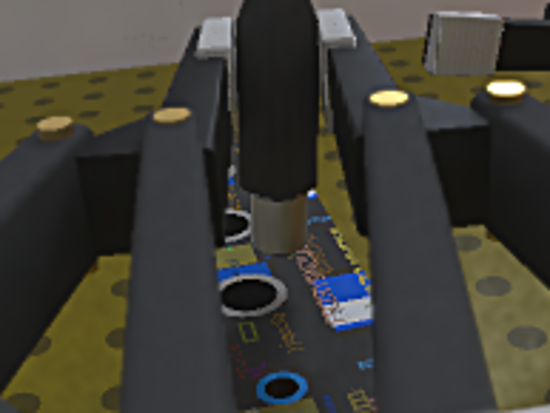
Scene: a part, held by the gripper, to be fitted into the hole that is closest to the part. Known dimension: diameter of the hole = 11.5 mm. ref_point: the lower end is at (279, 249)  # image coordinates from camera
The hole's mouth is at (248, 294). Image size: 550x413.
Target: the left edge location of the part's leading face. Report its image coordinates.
(260, 249)

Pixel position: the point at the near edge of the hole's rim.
(249, 311)

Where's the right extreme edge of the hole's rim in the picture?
(277, 292)

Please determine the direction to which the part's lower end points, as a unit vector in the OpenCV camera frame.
[0.00, 0.97, 0.25]

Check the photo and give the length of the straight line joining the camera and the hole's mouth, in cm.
16.5 cm

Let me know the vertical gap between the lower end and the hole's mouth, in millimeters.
8.1 mm

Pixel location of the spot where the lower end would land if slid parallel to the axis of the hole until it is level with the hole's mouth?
(283, 283)

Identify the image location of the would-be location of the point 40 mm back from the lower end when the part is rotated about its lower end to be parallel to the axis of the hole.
(262, 51)

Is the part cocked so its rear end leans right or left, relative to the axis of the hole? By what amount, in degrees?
right, 4°

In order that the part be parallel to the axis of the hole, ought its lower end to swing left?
no

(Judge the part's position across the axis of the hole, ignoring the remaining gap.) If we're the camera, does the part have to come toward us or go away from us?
toward us

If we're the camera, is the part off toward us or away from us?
away from us
